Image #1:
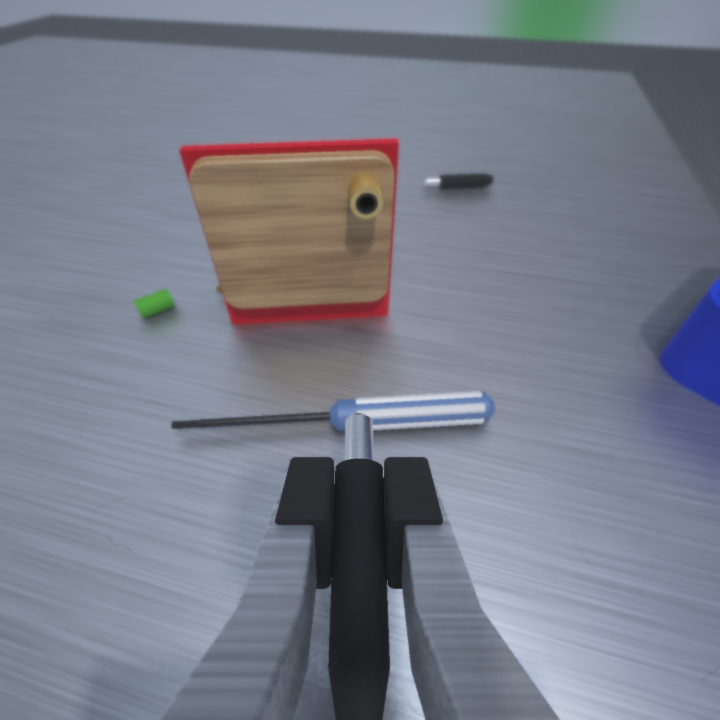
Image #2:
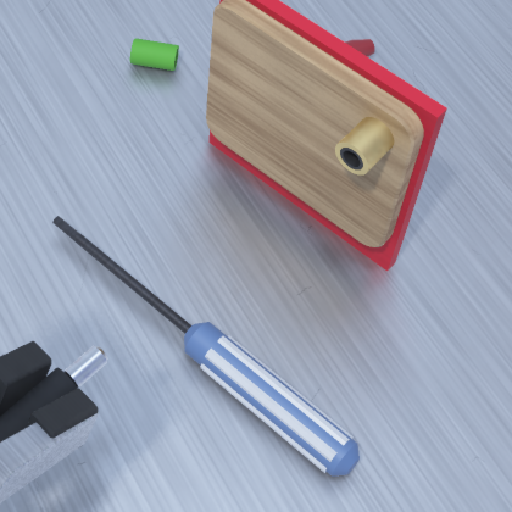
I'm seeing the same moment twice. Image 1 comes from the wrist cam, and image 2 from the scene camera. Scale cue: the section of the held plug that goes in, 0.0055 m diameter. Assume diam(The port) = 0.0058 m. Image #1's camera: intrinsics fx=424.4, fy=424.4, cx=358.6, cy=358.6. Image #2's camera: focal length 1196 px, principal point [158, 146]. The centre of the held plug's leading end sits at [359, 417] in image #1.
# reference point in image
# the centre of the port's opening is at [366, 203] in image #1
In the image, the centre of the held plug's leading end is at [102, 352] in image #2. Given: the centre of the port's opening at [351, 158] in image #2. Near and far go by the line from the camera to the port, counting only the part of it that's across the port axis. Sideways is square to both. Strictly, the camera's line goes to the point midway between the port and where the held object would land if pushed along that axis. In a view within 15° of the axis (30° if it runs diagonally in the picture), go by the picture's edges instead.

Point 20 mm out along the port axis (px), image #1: [372, 234]
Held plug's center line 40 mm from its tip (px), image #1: [359, 655]
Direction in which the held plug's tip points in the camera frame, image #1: [0.00, -0.79, 0.61]
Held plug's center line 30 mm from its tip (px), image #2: [8, 434]
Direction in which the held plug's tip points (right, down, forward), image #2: [0.73, -0.59, 0.34]
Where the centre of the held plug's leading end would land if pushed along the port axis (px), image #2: [323, 139]
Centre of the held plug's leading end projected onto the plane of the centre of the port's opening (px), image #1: [338, 205]

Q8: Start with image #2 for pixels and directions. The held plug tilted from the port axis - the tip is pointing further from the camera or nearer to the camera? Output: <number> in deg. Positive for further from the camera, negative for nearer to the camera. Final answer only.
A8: -6

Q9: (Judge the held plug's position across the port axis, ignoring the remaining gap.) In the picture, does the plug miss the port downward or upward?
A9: It misses upward in the picture.

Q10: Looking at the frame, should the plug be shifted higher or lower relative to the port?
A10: Lower

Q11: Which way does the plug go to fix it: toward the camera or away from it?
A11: Toward the camera, 3.5 mm.

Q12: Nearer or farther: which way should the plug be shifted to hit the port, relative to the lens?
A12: Nearer
